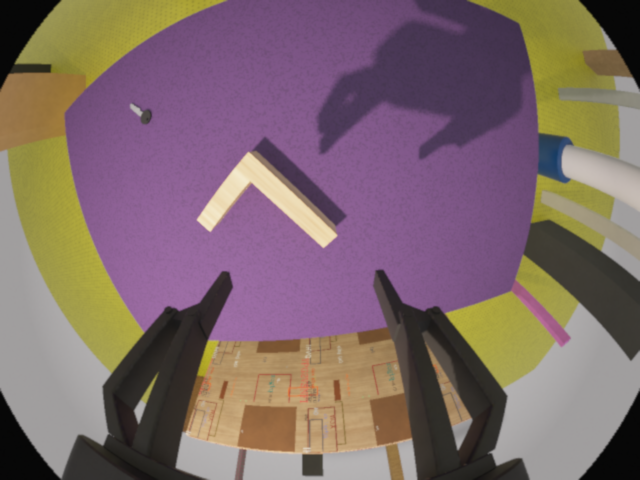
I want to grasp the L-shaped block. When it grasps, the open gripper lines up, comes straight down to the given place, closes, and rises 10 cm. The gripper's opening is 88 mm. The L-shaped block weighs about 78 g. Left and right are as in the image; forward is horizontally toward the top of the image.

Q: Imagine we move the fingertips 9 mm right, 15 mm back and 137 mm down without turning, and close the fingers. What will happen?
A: It swings in the fingers, since they grip too far from its center of mass.

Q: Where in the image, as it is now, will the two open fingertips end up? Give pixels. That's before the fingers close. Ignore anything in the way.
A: [279, 223] and [352, 222]

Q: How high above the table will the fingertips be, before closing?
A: 3 mm

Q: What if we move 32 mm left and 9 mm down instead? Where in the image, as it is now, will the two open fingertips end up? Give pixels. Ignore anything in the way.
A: [195, 270] and [321, 271]

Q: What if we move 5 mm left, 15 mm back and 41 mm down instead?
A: [245, 265] and [353, 264]

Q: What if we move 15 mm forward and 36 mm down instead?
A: [243, 234] and [364, 232]

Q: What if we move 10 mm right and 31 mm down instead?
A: [256, 256] and [377, 254]
